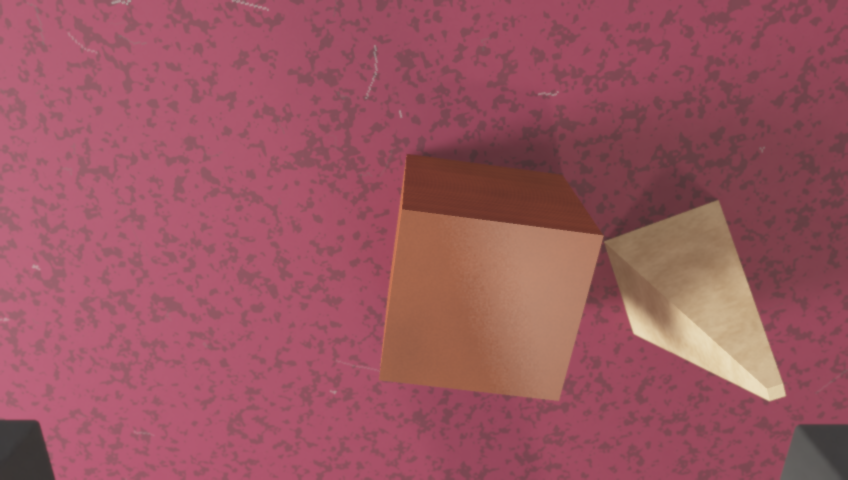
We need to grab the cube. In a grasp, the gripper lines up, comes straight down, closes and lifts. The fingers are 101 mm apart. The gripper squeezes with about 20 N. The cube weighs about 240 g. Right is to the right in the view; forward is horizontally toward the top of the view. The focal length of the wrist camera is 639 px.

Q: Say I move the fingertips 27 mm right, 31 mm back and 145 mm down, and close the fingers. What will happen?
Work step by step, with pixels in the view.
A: Open fingertips: (356, 253) and (631, 255)
Their height above the table: 38 mm
Way in: clear.
The fingers overlap it by 27 mm from their tips.
Width at the pads: 67 mm
Once gripped, the pads press on it about 5° from head-on.
Weight: about 240 g
Center of mass: (477, 269), 9 mm horizontally from the middle of where it's gripped
The pads can hold that.
Answer: It's held firmly, and lifts cleanly.

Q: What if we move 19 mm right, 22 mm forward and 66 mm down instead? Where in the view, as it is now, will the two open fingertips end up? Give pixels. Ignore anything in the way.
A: (276, 179) and (733, 183)
